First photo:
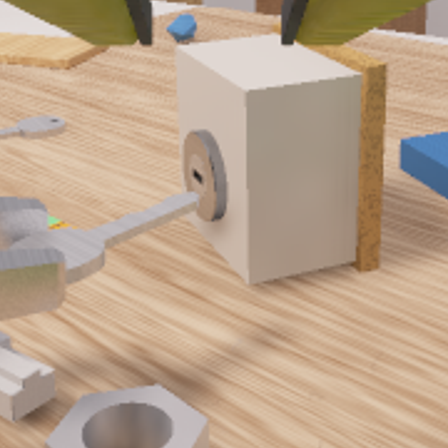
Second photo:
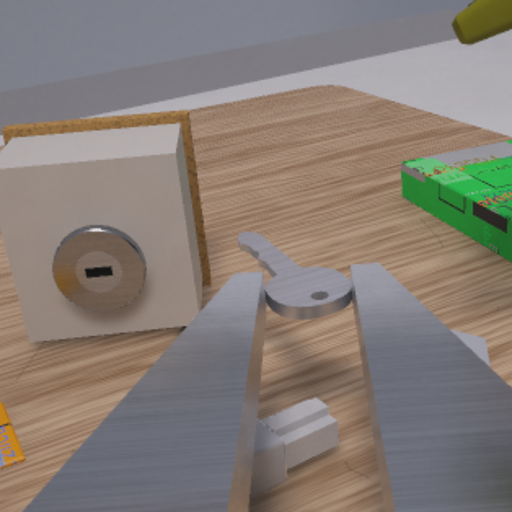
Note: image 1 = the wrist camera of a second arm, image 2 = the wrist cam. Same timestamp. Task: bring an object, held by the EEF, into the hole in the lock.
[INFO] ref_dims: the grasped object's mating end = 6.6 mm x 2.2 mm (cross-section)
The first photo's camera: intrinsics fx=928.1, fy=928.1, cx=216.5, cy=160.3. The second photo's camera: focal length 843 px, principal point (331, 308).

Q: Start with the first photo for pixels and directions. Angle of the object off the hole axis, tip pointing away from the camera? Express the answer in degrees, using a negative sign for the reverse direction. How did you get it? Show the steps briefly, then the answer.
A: If it were straight, the object would be seen about 72° from end-on
It's seen about 53° from end-on
Its tail end leans 72 - 53 = 19° closer to the camera, so its tip points farther from the camera
Answer: +19
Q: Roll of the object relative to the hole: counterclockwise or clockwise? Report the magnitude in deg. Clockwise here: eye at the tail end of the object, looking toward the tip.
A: 0°
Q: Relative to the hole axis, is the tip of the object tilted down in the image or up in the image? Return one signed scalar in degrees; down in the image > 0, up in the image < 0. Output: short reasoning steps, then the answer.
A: Tip at (196, 197)
30 mm back along its center line: (87, 243)
If it were straight, that would be at (64, 221)
The difference has a component of 24.6 px down in the image
At about 4.81 px/mm, that's 24.6 / 4.81 = 5.1 mm
Its tail end leans asin(5.1 / 30) = 10° that way, so its tip points up in the image
Answer: -10
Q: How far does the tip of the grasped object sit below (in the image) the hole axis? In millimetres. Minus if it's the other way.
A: +5.0
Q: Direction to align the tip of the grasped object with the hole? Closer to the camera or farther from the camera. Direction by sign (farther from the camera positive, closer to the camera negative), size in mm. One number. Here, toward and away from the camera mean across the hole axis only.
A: +42.9
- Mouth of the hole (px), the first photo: (197, 176)
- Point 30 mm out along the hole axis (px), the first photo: (91, 195)
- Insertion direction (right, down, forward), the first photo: [0.93, -0.16, 0.34]
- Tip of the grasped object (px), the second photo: (243, 236)
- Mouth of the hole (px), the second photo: (98, 272)
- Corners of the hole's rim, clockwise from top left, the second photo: (84, 268), (111, 265), (113, 275), (86, 278)
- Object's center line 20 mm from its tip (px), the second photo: (275, 263)
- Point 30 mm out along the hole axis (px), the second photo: (83, 321)
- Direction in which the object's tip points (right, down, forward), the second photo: [-0.47, -0.40, 0.79]
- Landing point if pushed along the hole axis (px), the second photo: (241, 214)
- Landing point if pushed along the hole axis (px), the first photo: (260, 185)
